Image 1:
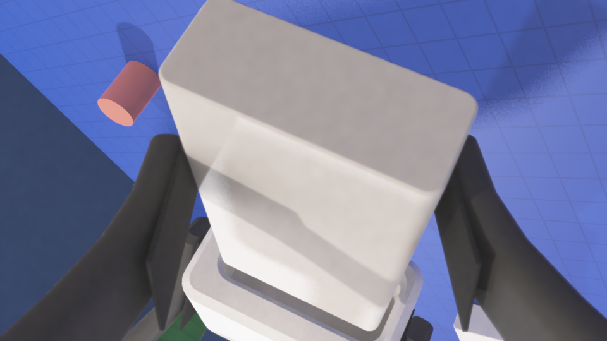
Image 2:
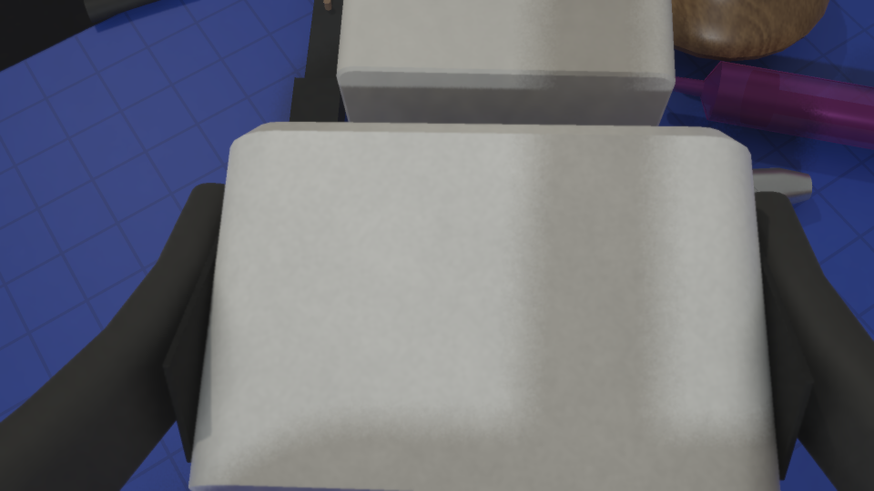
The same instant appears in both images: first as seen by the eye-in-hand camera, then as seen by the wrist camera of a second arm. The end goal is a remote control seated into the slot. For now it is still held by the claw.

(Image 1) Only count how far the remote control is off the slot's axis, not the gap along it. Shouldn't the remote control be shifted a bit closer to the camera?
No
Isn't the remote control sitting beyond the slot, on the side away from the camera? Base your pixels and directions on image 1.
No
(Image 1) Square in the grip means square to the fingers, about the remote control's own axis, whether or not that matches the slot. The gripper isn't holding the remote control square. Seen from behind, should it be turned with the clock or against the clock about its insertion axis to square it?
It should be turned against the clock.
